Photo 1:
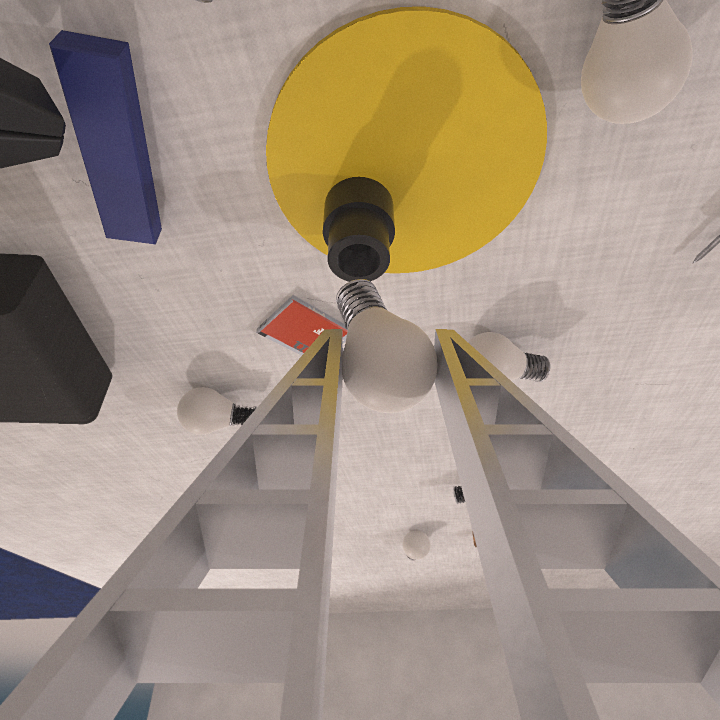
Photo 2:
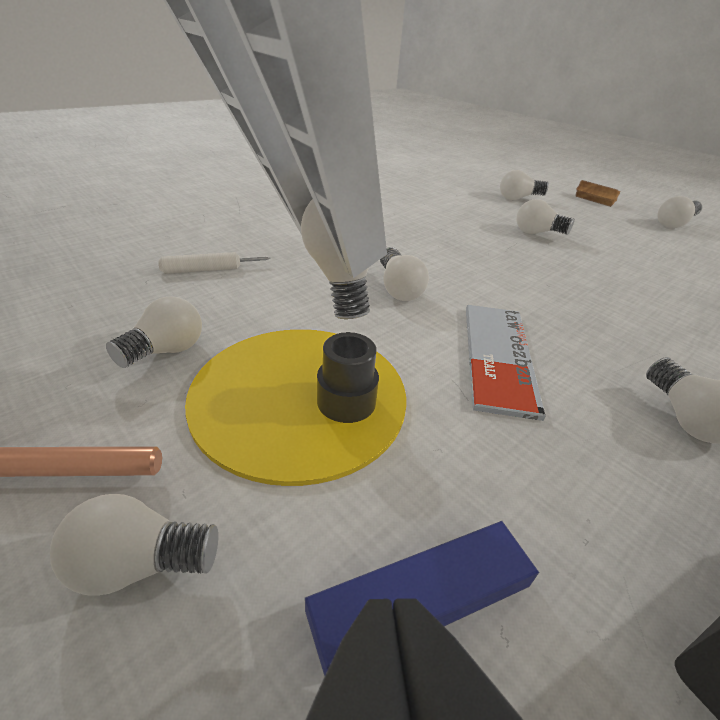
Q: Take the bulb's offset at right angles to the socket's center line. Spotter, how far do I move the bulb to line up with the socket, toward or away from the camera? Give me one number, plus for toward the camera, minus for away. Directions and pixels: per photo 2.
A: -1.0 mm
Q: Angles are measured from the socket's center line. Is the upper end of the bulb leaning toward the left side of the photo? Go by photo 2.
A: Yes
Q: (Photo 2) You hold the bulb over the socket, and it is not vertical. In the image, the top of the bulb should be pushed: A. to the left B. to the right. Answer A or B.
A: B
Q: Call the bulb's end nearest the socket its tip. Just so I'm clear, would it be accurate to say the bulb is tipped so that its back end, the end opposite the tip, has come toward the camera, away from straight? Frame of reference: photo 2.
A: No
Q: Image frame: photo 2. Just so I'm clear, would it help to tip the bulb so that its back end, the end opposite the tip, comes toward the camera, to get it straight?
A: Yes
